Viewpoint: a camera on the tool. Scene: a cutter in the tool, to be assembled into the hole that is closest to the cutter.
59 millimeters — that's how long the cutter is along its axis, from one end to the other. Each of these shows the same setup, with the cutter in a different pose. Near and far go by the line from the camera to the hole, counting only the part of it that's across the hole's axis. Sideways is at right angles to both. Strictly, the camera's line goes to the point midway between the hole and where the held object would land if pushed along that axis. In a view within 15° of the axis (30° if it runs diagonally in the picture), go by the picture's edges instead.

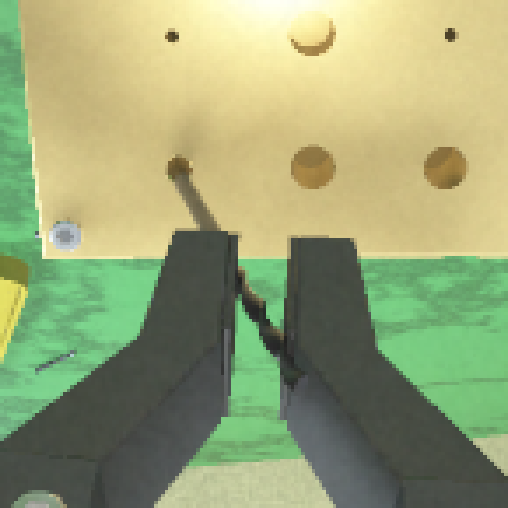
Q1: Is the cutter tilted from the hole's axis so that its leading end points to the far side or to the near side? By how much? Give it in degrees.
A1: 1 deg to the near side

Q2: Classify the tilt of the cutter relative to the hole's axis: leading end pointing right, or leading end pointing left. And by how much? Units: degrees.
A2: 22 deg left
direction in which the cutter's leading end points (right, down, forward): [-0.28, -0.52, 0.80]

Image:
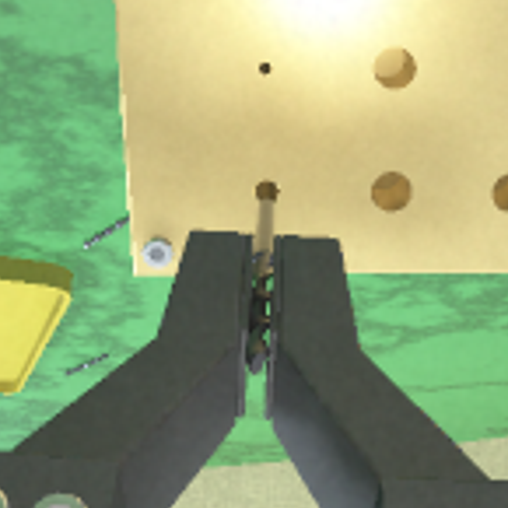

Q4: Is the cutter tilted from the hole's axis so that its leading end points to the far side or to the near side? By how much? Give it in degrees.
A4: 0 deg

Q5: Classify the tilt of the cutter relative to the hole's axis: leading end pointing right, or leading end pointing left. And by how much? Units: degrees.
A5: 0 deg
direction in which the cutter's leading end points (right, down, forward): [0.06, -0.40, 0.91]

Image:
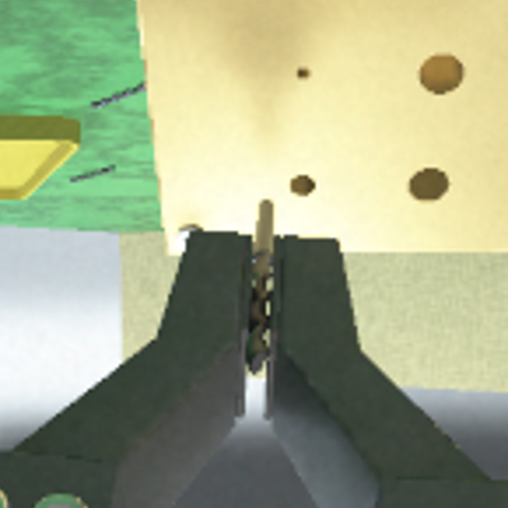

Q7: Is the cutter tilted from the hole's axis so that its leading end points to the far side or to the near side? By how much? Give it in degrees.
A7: 20 deg to the far side

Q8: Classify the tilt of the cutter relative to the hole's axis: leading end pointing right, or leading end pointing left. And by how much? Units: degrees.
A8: 0 deg
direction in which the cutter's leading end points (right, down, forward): [0.06, -0.40, 0.91]

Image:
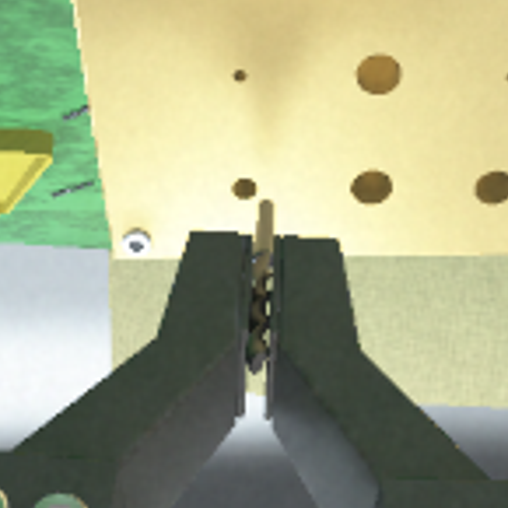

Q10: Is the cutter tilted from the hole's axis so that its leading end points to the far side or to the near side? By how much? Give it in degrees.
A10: 19 deg to the far side

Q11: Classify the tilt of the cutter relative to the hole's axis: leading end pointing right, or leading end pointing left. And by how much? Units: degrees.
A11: 1 deg right
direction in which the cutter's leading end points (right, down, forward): [0.06, -0.40, 0.91]

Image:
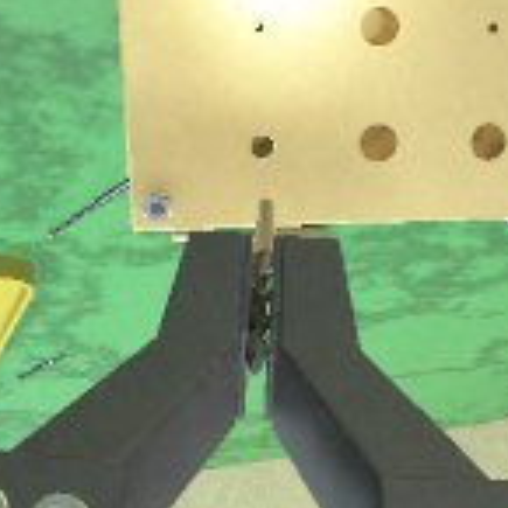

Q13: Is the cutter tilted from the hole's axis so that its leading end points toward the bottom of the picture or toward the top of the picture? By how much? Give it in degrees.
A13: 1 deg up

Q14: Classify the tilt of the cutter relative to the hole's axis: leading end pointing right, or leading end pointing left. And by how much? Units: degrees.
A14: 6 deg right
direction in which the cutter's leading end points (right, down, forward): [0.06, -0.40, 0.91]

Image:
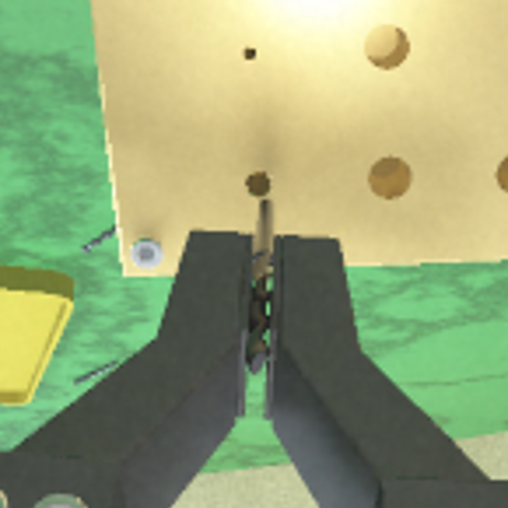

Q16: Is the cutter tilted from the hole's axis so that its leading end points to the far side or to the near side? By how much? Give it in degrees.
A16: 0 deg

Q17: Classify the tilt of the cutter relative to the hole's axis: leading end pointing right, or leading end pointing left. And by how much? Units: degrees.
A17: 0 deg
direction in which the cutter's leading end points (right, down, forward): [0.06, -0.40, 0.91]

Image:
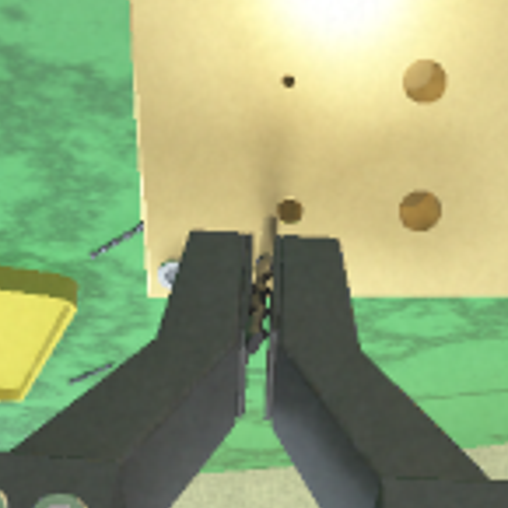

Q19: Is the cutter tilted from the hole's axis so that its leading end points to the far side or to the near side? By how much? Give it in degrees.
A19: 6 deg to the far side

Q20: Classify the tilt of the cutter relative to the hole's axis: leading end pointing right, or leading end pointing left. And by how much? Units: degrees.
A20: 1 deg right
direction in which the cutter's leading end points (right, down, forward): [0.08, -0.31, 0.95]

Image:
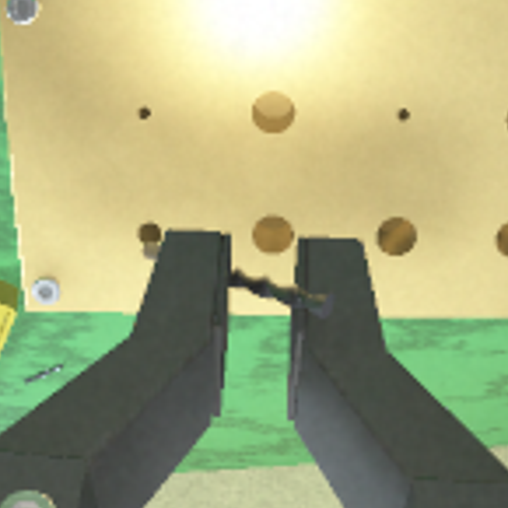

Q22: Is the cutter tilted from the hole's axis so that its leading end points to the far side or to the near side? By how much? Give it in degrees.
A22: 25 deg to the far side

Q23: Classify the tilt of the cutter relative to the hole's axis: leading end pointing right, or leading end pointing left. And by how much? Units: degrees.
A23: 21 deg left
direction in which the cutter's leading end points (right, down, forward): [-0.43, -0.15, 0.89]
